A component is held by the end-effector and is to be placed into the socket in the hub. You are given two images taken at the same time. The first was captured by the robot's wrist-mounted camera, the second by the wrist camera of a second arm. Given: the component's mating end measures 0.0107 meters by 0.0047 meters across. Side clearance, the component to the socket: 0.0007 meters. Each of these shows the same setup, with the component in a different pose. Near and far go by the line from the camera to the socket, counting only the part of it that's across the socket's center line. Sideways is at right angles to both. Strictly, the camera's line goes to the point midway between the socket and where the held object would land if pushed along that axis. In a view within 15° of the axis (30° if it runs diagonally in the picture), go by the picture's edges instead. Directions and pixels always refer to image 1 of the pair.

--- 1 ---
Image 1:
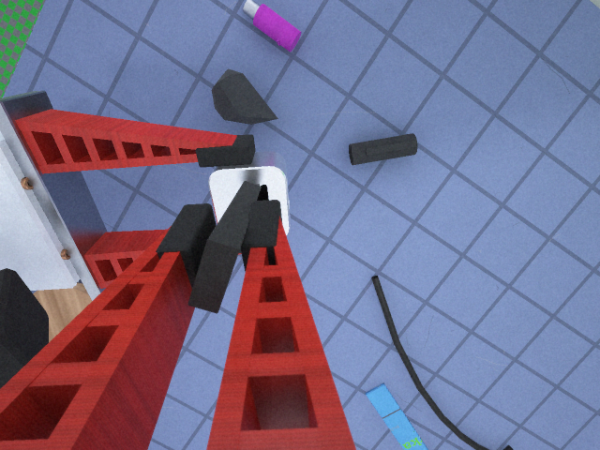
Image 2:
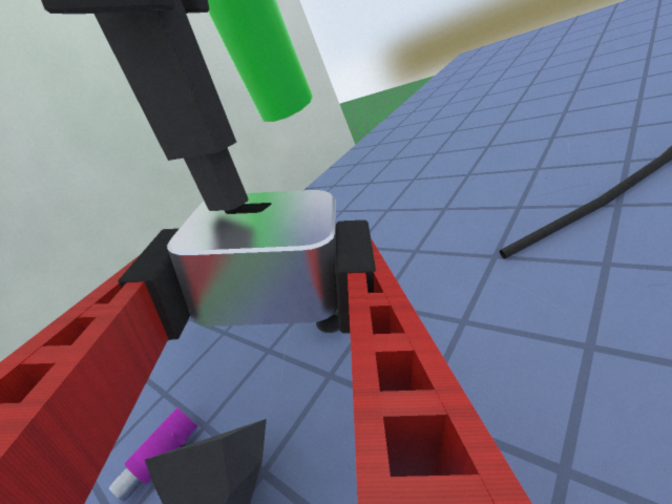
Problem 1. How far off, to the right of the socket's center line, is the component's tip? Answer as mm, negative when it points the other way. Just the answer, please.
-4.6

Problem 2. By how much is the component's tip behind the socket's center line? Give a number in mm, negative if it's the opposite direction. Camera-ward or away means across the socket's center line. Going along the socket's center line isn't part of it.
-2.1

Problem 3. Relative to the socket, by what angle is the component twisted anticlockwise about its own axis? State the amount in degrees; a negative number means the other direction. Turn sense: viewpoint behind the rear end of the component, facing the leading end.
-24

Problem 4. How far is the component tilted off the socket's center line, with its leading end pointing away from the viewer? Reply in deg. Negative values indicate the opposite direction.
11
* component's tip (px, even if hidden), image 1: (250, 194)
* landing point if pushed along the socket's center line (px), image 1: (250, 191)
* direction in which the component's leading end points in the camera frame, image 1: [-0.04, -0.33, 0.94]

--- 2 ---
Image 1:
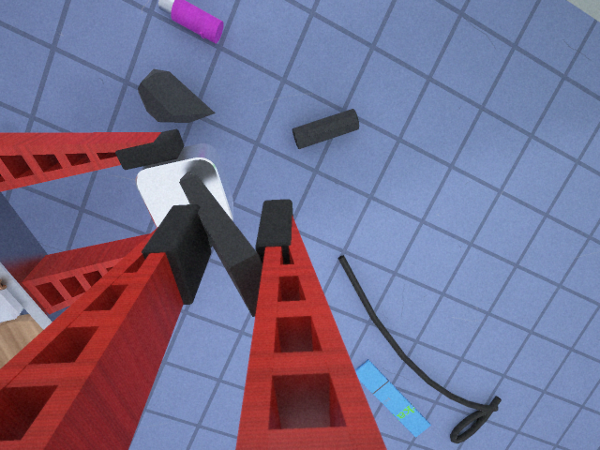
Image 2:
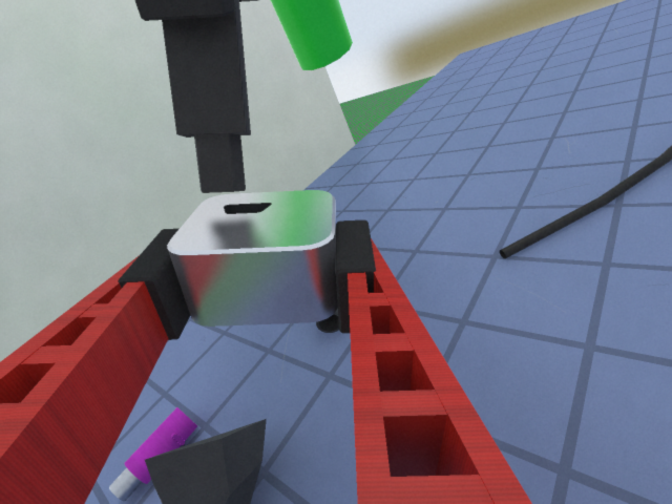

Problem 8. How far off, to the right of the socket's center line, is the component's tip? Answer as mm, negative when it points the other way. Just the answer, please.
-2.7

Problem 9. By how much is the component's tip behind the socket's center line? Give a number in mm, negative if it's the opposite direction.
-4.2

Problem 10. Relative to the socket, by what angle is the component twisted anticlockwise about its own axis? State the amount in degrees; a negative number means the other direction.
4

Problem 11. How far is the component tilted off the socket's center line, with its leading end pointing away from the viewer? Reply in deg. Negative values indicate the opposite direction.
9
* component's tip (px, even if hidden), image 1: (189, 185)
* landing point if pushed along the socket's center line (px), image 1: (190, 180)
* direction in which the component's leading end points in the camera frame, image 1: [-0.48, -0.41, 0.78]

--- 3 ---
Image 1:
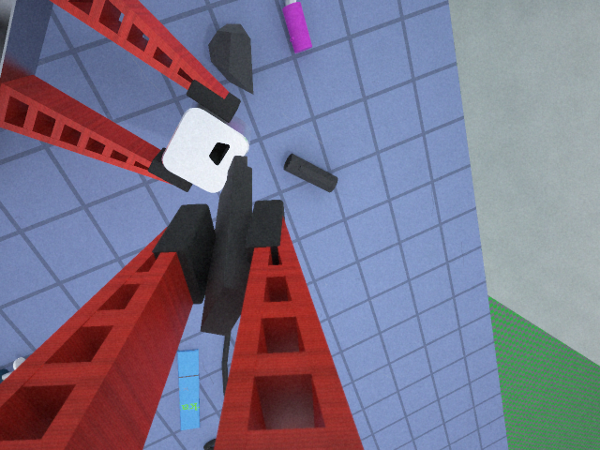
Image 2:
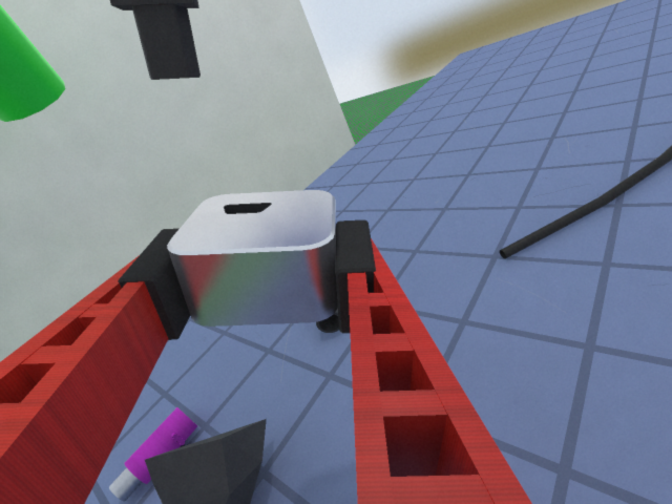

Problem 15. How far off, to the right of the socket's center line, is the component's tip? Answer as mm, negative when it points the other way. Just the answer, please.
8.4

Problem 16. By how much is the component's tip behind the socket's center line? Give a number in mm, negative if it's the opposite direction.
-9.9

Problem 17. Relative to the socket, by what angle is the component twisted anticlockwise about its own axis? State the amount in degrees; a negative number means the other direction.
9

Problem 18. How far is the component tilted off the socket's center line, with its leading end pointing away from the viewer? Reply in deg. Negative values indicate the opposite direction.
-1
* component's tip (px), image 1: (236, 165)
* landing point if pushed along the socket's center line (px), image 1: (242, 139)
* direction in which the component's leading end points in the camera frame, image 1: [-0.12, -0.60, 0.79]
